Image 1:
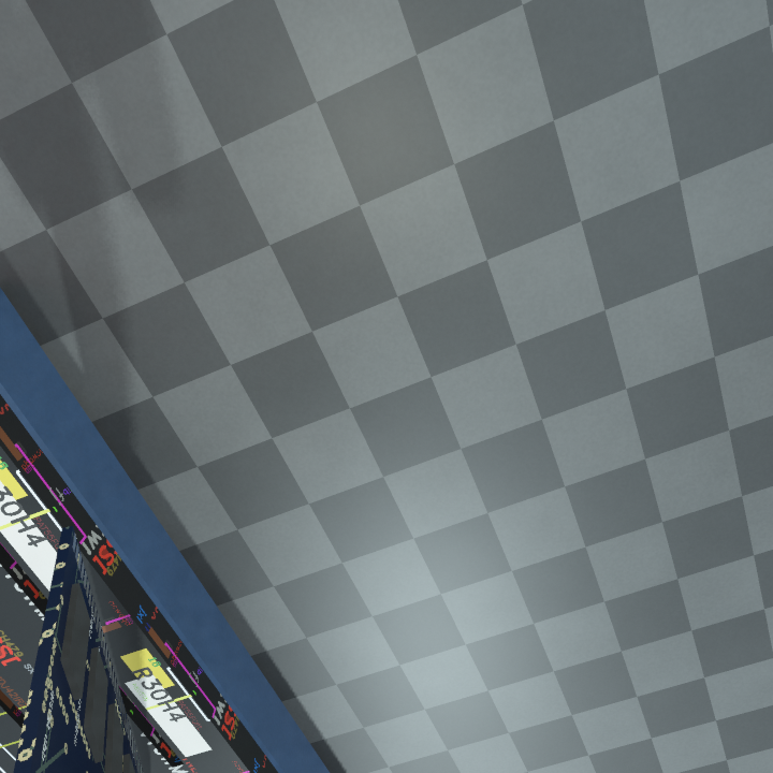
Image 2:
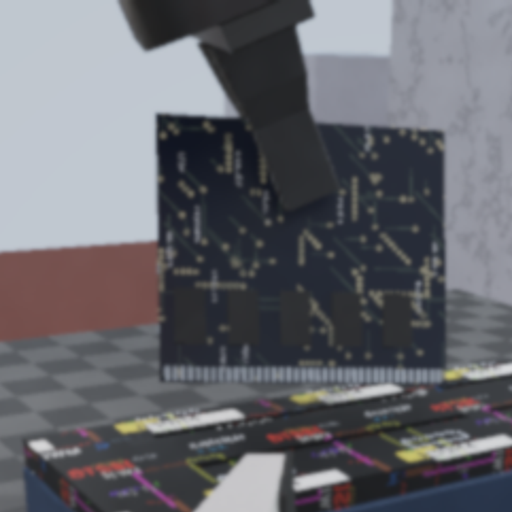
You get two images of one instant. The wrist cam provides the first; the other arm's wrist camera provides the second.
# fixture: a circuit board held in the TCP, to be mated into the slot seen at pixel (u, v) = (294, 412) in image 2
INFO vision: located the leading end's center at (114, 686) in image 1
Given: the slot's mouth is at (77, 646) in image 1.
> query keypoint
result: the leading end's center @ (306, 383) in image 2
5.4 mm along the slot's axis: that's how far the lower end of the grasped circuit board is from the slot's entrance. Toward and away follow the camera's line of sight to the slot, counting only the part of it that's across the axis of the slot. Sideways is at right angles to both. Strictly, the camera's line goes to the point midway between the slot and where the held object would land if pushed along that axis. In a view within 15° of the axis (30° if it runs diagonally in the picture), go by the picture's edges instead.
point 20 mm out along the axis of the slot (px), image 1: (19, 742)
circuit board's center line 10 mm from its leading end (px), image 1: (111, 732)
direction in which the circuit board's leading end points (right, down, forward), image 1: [-0.36, -0.40, 0.84]
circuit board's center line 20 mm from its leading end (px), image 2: (306, 308)
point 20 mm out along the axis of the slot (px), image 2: (294, 338)
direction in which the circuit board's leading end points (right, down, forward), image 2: [0.01, 1.00, 0.05]
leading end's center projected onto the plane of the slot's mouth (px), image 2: (306, 402)
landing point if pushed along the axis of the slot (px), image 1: (125, 662)
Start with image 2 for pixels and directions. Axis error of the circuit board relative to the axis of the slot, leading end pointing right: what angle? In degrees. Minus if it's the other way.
1
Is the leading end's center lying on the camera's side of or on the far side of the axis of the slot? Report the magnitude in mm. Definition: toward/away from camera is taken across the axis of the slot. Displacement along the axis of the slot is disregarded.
9.3 mm to the far side
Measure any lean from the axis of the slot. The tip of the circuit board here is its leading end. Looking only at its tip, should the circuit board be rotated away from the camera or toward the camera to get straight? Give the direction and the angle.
Away from the camera, 20°
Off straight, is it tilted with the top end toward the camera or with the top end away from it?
Top away
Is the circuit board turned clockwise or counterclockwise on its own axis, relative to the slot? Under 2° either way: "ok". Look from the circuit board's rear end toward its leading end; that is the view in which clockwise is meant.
clockwise
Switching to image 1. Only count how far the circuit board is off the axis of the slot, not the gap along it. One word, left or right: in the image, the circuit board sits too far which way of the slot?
right
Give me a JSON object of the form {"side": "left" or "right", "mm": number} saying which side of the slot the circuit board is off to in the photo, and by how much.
{"side": "right", "mm": 9.9}
